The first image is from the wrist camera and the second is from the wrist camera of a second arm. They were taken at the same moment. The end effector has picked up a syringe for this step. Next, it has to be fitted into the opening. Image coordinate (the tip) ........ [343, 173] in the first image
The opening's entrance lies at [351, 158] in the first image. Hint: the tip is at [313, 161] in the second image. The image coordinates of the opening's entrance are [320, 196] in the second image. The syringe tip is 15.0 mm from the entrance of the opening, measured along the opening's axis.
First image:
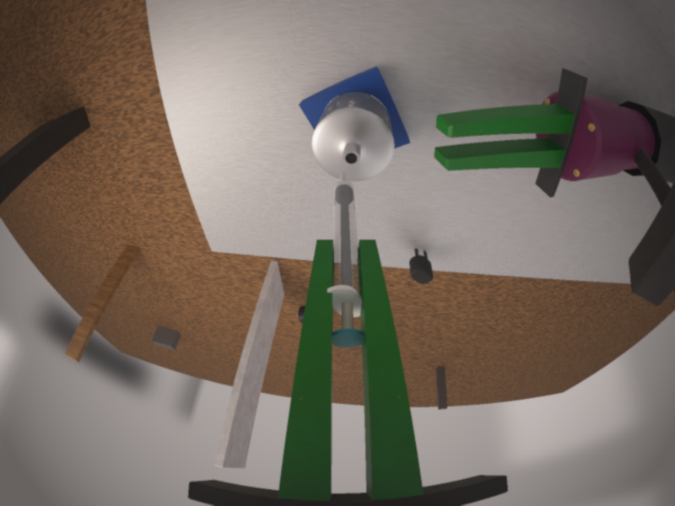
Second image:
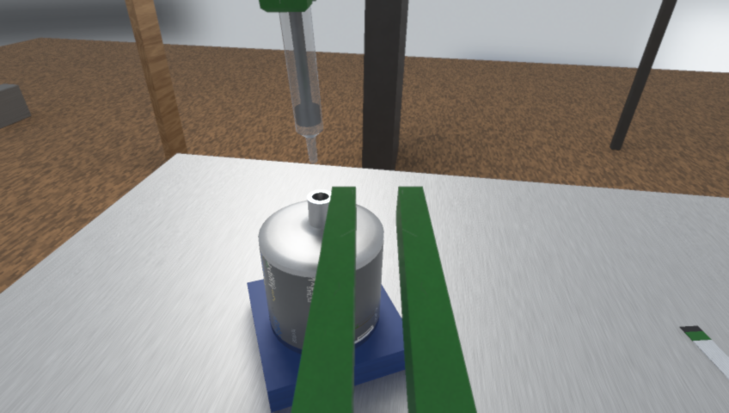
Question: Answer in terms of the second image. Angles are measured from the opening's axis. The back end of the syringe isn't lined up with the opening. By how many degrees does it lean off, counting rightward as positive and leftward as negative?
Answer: -4°
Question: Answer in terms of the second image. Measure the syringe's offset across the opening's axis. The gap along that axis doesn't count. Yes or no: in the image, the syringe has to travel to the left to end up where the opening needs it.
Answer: No
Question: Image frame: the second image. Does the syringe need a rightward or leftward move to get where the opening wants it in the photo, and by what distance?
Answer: Rightward, 2 mm
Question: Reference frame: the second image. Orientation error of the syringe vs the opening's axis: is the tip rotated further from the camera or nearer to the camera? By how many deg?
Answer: 5 degrees further
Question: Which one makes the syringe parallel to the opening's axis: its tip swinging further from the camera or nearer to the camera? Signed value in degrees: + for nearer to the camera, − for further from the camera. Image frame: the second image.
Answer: 5
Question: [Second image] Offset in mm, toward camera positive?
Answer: -4 mm
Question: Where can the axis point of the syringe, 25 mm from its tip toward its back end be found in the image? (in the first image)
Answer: [344, 198]
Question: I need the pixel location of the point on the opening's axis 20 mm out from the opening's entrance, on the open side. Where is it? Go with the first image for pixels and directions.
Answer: [349, 173]
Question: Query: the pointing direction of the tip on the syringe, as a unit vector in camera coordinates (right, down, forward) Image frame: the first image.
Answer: [0.00, -0.75, 0.66]
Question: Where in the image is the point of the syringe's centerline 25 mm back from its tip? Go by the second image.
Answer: [306, 106]
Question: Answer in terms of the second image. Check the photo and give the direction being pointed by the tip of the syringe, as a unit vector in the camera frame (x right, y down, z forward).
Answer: [0.03, 0.79, 0.61]
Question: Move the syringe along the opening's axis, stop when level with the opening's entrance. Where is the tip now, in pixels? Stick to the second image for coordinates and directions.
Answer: [315, 191]
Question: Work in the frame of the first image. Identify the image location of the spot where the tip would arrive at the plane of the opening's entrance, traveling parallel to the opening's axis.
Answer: [345, 162]
